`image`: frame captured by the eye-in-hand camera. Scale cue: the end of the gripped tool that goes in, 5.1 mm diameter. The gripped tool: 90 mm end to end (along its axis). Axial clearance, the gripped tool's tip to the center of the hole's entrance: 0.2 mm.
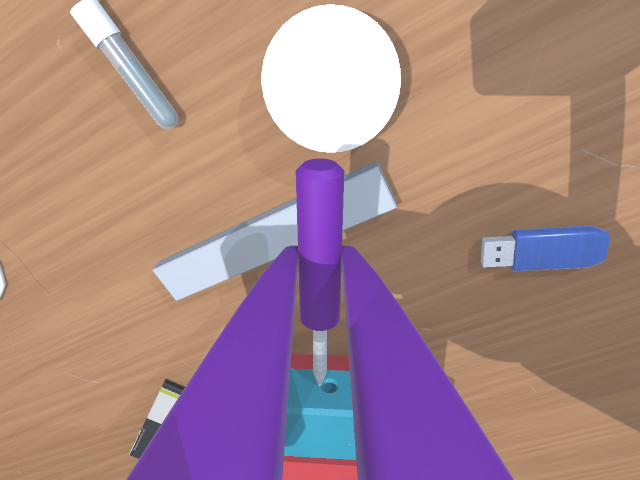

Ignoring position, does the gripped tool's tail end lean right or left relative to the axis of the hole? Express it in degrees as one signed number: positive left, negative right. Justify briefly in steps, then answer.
Tip at (320, 385)
50 mm back along its center line: (320, 280)
If it were straight, that would be at (313, 275)
The difference has a component of 5.9 px right
At about 3.03 px/mm, that's 5.9 / 3.03 = 1.9 mm
Its tail end leans asin(1.9 / 50) = 2° that way, so its tip points left
Answer: -2
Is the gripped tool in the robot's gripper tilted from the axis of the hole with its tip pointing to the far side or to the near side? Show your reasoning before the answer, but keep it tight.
Tip at (320, 385)
50 mm back along its center line: (320, 280)
If it were straight, that would be at (313, 275)
The difference has a component of 4.5 px to the near side
At about 1.63 px/mm, that's 4.5 / 1.63 = 2.8 mm
Its tail end leans asin(2.8 / 50) = 3° that way, so its tip points to the far side
Answer: far side
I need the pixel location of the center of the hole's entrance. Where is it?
(329, 385)
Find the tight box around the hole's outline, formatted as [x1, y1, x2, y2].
[322, 380, 336, 391]
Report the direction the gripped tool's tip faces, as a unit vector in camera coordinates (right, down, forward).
[0.00, 0.86, 0.51]
